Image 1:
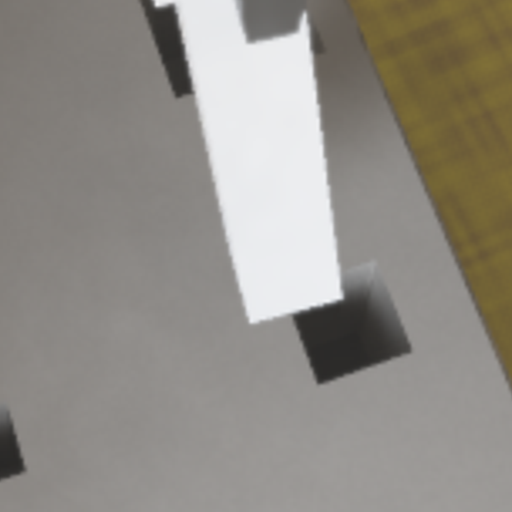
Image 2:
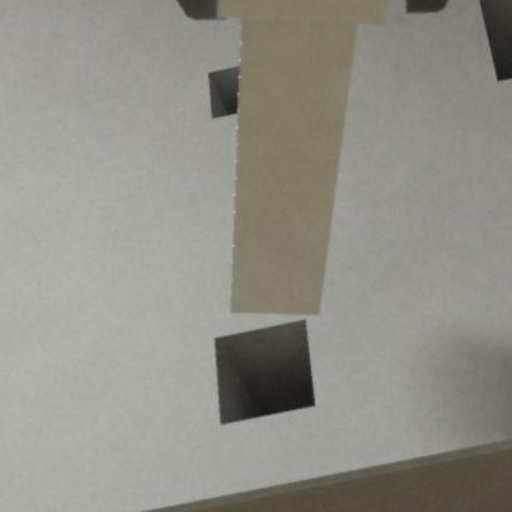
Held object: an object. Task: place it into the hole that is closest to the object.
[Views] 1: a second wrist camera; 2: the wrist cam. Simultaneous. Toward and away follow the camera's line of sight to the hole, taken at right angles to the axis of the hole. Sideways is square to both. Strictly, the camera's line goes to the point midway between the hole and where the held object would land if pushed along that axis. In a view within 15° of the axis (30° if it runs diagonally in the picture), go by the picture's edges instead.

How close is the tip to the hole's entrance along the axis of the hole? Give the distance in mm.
10.0 mm
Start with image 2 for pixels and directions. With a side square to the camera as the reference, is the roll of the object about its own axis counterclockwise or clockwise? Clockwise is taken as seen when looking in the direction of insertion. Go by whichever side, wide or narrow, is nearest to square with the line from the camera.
Counterclockwise
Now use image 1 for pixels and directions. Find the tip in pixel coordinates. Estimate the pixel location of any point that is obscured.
(285, 275)
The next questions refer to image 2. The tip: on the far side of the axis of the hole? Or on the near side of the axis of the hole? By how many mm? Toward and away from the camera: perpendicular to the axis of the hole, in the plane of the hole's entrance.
4.3 mm to the far side
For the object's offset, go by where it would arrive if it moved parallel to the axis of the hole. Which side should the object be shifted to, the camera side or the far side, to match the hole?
The camera side, 4.3 mm.
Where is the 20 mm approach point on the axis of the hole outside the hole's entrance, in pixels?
(217, 292)
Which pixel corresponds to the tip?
(275, 278)
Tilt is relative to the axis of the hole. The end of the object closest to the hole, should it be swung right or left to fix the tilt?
It should be swung right.
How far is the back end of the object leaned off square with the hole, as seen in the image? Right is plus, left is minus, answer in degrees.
16.2°
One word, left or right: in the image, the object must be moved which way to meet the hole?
left
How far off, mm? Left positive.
-6.3 mm
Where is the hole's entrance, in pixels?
(263, 371)
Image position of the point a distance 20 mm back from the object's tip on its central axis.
(283, 174)
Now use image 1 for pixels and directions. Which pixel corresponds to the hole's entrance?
(347, 321)
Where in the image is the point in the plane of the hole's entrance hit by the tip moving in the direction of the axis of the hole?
(282, 303)
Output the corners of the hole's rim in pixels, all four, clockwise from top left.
(282, 291), (376, 260), (413, 351), (317, 385)
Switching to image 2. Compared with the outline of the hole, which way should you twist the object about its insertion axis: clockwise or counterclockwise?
Twist it counterclockwise.
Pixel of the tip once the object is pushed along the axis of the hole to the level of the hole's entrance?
(295, 317)
